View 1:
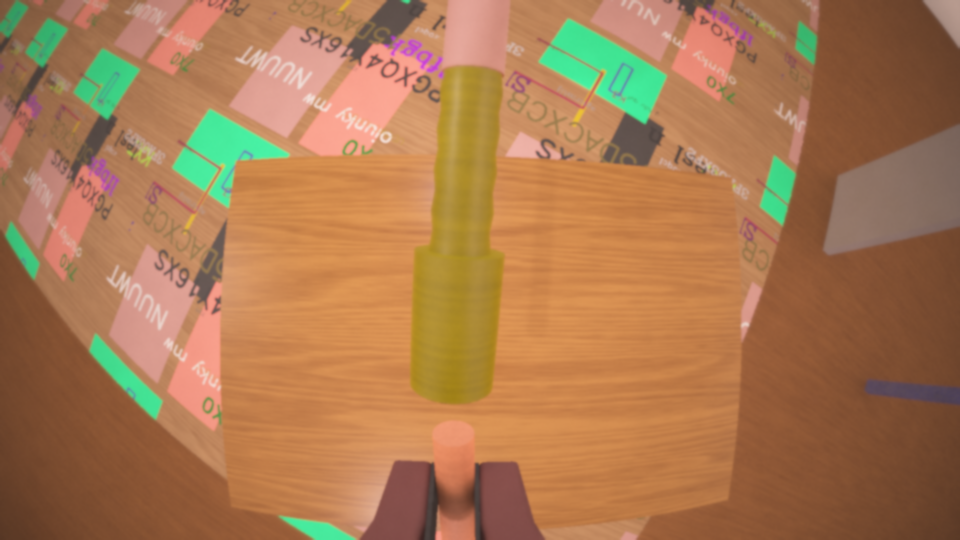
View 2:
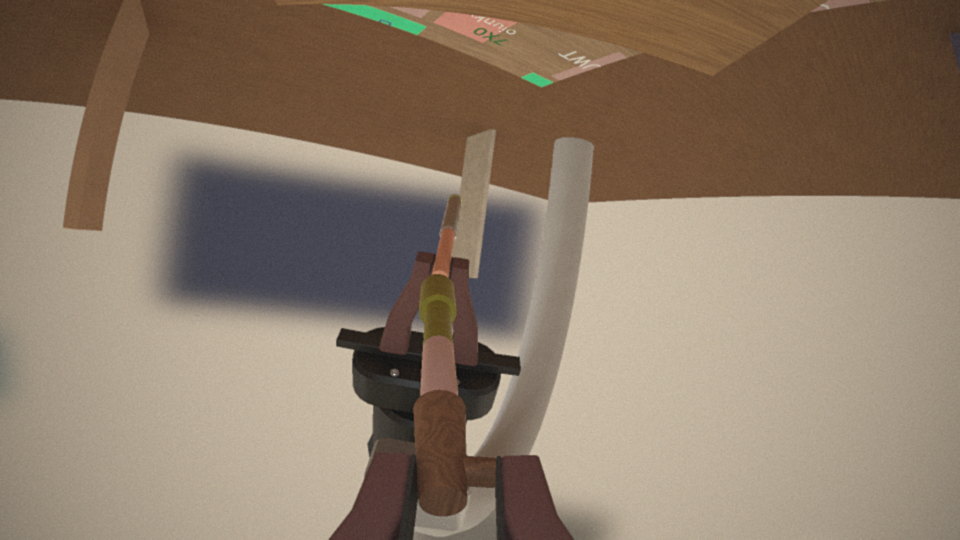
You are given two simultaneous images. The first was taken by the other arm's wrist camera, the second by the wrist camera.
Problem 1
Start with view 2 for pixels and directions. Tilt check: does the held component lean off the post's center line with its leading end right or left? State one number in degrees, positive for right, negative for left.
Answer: -4
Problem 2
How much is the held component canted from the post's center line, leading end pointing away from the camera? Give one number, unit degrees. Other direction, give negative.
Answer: 6
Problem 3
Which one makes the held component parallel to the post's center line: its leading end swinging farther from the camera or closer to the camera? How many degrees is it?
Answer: closer, 6°
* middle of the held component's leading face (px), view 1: x=451, y=384
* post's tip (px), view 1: x=453, y=433
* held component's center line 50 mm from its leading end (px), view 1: x=471, y=95
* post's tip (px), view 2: x=439, y=278
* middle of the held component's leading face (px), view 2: x=437, y=289
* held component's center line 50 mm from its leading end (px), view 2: x=438, y=343
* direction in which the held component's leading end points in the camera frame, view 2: [-0.10, -0.33, 0.94]
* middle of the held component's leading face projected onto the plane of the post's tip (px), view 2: x=439, y=278
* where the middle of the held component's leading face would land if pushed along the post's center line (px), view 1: x=453, y=433
